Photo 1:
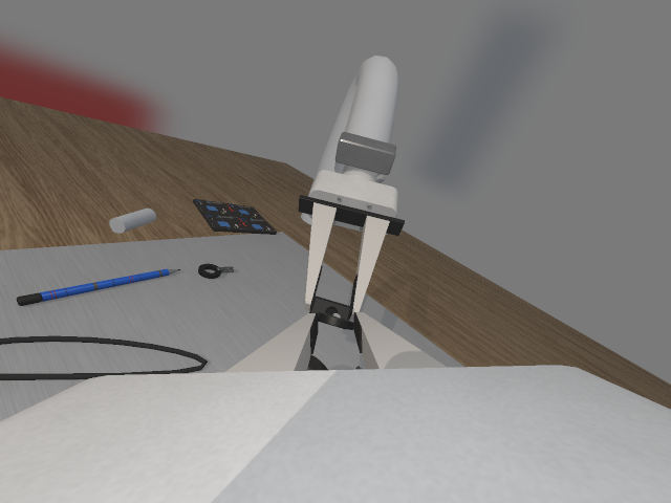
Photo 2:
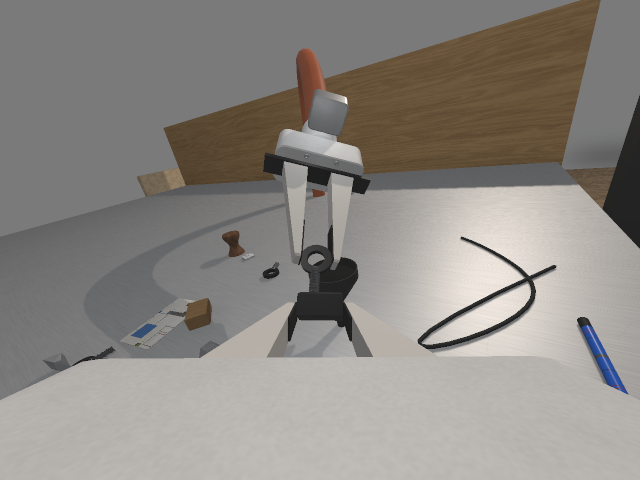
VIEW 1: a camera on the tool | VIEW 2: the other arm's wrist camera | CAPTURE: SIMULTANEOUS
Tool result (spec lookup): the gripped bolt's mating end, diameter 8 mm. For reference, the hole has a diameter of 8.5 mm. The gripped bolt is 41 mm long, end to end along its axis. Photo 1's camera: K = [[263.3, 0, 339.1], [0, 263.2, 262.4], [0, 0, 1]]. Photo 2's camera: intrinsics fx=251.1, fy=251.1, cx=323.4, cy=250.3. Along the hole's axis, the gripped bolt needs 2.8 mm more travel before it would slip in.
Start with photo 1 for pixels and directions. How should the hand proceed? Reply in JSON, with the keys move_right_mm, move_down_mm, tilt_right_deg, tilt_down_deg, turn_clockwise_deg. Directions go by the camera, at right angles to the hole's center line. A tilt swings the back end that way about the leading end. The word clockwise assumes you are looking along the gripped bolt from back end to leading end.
{"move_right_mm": -3.3, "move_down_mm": -4.5, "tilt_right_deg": 2, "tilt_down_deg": -5, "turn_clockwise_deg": 0}
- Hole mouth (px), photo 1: [331, 312]
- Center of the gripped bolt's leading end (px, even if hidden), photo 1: [335, 318]
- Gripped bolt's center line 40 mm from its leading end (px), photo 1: [336, 322]
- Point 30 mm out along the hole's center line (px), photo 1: [332, 310]
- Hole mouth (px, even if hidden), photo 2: [319, 295]
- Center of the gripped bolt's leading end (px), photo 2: [313, 292]
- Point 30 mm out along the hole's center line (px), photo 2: [320, 257]
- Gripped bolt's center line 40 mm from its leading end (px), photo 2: [316, 247]
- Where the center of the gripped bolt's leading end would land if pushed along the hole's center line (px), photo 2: [313, 296]
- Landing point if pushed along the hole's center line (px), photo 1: [335, 318]
